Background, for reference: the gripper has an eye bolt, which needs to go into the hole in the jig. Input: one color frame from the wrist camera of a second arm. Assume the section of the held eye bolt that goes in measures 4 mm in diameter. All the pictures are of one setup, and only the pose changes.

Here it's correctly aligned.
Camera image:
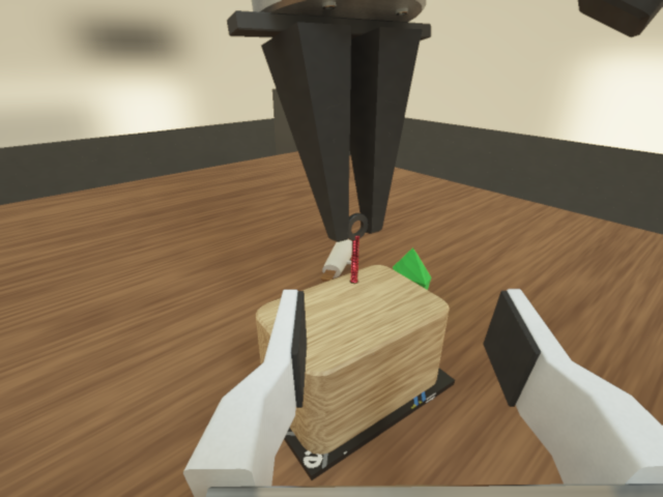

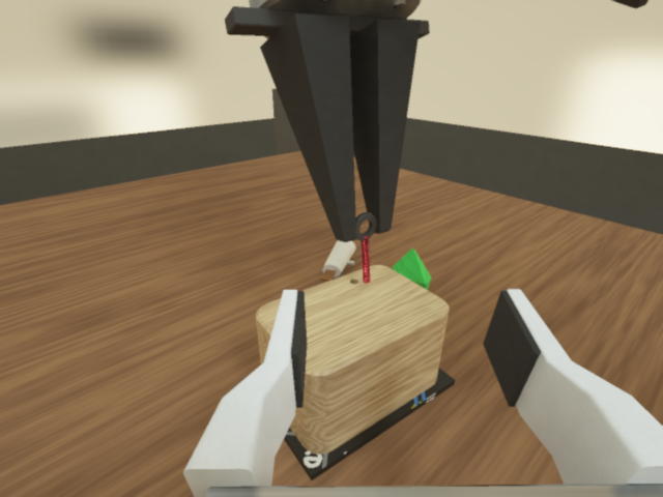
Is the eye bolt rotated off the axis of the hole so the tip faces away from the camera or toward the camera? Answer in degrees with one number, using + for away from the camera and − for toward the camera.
3
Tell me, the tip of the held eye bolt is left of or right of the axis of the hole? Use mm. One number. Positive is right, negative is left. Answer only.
6.5
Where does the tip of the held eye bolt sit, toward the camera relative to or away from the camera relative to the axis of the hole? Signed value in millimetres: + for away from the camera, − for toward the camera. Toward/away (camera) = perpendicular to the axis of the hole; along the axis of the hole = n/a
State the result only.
-4.7
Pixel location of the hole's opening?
(354, 281)

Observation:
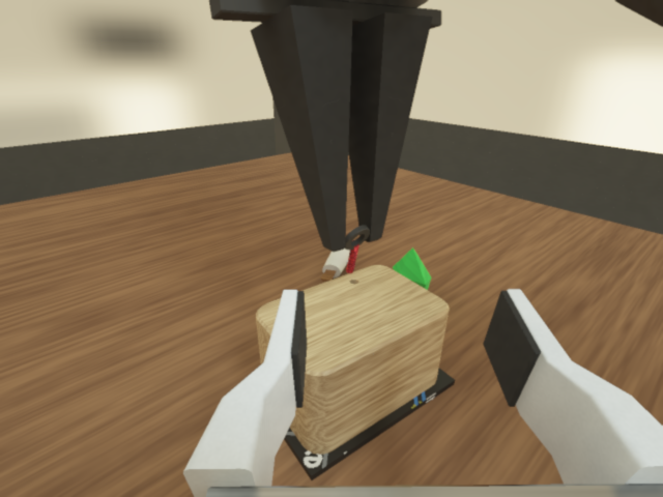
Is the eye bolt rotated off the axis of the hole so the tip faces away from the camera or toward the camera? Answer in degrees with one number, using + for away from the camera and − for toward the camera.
32
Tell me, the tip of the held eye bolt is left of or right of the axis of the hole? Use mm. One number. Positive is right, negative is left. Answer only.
-2.4
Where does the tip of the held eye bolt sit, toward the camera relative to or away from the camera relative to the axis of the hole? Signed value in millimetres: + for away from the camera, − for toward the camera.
-1.9
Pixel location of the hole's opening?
(354, 281)

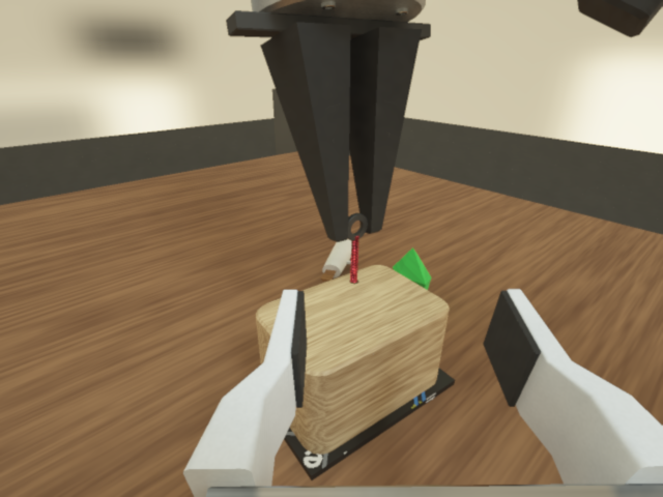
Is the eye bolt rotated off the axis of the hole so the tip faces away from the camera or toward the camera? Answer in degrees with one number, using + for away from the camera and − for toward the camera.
0
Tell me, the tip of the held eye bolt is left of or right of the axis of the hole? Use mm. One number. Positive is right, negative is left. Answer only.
-0.3
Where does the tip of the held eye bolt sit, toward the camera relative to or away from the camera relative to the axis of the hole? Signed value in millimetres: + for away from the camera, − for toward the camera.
-0.2
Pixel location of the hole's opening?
(354, 281)

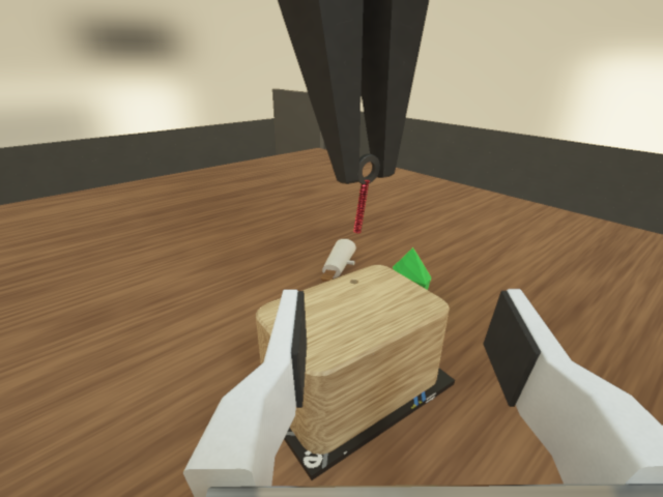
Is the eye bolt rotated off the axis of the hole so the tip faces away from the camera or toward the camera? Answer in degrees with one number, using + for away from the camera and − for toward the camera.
-1
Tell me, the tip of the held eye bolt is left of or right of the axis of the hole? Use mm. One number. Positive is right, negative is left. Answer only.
0.6
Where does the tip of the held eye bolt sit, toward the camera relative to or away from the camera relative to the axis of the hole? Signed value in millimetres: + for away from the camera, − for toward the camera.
-0.9
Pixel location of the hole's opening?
(354, 281)

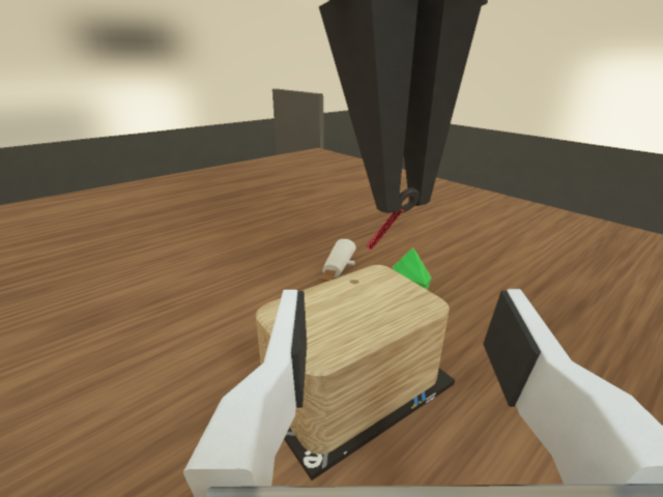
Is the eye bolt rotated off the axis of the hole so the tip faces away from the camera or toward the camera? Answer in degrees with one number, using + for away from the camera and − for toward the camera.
0
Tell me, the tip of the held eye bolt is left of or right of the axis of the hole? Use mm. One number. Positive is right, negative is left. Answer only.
7.0
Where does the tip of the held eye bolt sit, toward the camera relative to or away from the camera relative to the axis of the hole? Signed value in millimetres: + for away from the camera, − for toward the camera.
5.1
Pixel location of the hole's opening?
(354, 281)

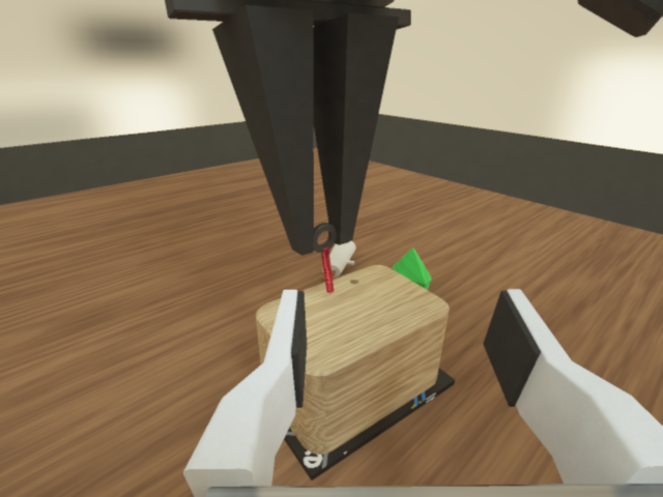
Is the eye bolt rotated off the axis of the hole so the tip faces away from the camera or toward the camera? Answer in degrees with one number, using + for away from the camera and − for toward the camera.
8
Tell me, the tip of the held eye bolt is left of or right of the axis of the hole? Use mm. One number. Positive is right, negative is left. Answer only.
-12.1
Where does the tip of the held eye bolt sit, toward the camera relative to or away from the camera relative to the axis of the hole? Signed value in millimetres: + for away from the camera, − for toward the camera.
-15.0
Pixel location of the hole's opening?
(354, 281)

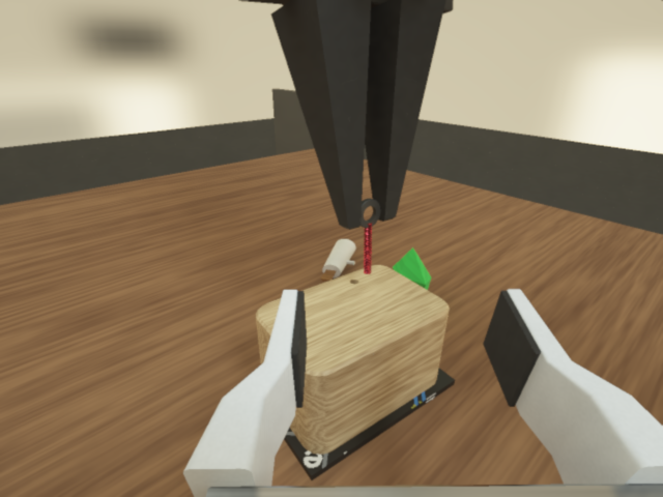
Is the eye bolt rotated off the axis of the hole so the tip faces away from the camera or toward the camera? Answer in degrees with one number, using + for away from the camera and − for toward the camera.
-2
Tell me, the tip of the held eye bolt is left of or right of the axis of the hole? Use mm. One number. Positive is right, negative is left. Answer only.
6.6
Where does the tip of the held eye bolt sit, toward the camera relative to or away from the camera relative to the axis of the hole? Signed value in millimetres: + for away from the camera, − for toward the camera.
-7.6
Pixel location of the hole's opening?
(354, 281)
